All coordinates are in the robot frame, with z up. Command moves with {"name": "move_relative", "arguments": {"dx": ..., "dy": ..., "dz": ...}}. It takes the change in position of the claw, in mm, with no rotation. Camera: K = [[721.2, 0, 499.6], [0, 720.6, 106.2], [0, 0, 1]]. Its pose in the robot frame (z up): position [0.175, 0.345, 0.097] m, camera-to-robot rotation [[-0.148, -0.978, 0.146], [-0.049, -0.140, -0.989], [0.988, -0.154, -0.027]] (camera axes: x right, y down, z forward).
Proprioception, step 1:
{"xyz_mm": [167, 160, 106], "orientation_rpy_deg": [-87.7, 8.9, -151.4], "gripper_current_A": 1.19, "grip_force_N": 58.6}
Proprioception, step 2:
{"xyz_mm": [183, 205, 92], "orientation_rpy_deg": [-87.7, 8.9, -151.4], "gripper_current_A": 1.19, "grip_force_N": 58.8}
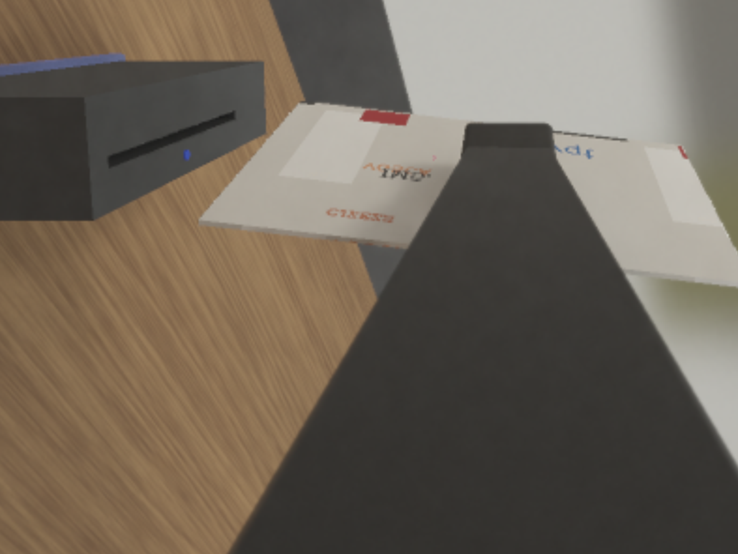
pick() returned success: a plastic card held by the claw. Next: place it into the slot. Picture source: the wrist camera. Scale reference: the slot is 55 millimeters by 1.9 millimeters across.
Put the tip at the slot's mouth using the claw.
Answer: {"name": "move_relative", "arguments": {"dx": 6, "dy": -6, "dz": -17}}
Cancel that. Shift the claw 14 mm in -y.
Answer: {"name": "move_relative", "arguments": {"dx": 0, "dy": -14, "dz": 0}}
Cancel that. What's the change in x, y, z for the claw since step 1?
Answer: [16, 45, -14]
